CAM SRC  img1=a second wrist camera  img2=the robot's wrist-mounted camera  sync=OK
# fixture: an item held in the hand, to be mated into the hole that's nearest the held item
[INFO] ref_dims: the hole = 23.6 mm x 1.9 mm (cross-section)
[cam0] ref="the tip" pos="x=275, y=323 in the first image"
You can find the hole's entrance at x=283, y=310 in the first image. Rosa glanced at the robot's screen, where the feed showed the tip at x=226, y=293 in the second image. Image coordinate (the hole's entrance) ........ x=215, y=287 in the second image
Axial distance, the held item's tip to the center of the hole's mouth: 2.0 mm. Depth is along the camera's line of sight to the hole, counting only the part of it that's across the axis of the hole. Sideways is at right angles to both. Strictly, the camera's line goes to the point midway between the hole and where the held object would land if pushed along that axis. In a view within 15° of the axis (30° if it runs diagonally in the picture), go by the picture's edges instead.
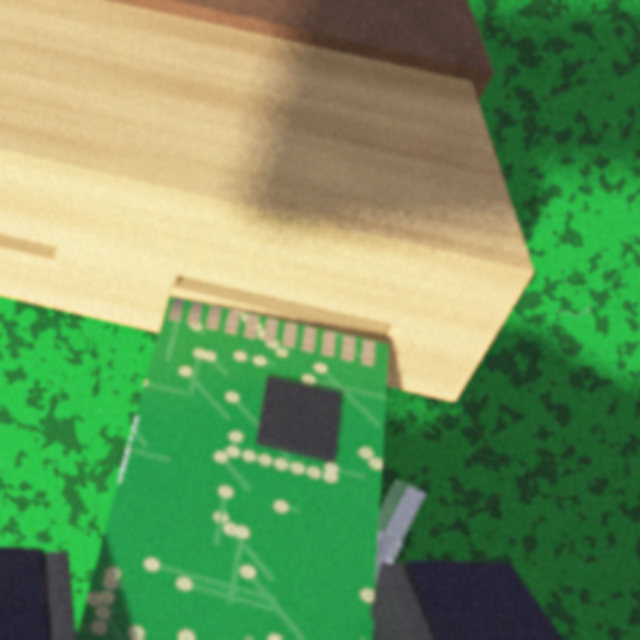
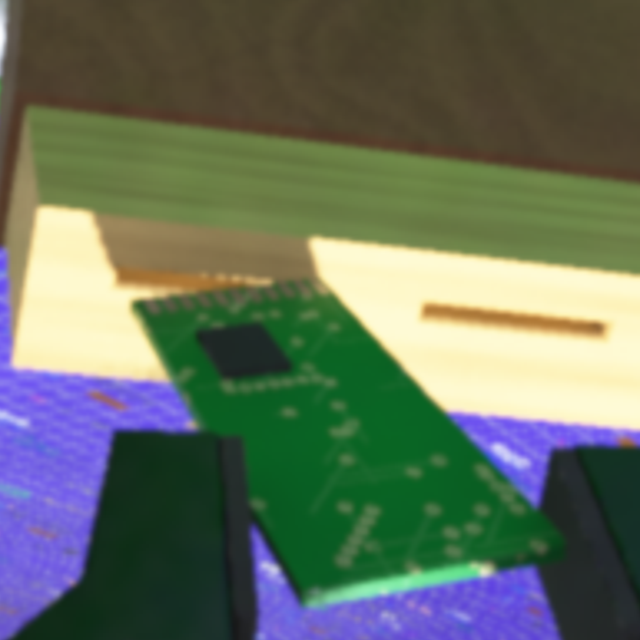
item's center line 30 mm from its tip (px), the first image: x=238, y=544
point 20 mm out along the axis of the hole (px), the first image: x=295, y=452
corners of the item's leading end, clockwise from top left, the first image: x=168, y=293, x=389, y=343, x=385, y=354, x=167, y=304
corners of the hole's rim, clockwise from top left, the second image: x=117, y=268, x=315, y=291, x=311, y=305, x=114, y=284
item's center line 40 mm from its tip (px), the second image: x=392, y=513
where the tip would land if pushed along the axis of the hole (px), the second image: x=223, y=285
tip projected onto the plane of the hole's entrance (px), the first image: x=274, y=310
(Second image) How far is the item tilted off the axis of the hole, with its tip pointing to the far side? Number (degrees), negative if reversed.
-4
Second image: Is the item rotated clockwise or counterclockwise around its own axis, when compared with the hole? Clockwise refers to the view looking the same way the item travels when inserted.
counterclockwise
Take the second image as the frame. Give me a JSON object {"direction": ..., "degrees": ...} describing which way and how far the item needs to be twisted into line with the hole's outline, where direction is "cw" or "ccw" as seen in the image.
{"direction": "cw", "degrees": 9}
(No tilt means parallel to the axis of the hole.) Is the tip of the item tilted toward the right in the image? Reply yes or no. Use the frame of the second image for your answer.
no
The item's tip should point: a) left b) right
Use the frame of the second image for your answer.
b
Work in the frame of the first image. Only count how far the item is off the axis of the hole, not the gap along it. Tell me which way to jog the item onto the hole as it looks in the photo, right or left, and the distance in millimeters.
Right, 0.9 millimeters
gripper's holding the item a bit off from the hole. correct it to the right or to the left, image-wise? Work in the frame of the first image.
to the right
